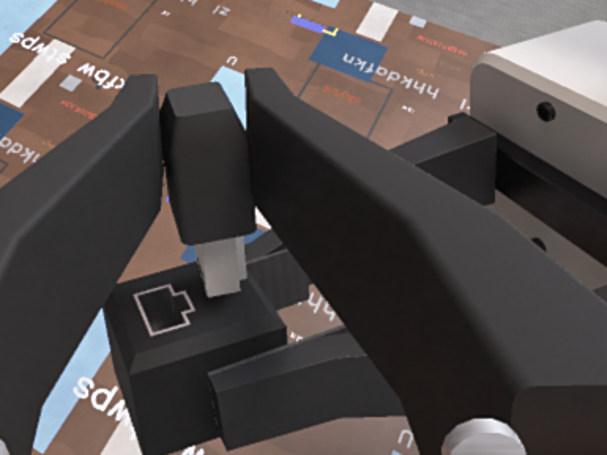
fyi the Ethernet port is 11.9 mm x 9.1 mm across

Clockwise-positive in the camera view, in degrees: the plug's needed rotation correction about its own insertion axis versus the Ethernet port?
-8°
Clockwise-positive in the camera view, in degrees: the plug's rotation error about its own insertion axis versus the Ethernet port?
8°
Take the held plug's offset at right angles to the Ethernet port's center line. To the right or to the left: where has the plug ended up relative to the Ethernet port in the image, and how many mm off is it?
To the right, 12.4 mm
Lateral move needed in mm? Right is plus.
-12.4 mm
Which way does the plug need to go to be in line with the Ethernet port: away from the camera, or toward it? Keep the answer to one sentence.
It needs to go toward the camera.
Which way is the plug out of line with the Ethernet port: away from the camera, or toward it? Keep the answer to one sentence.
It is out of line away from the camera.
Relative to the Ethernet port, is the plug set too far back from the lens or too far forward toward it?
Too far back from the lens, 4.1 mm.
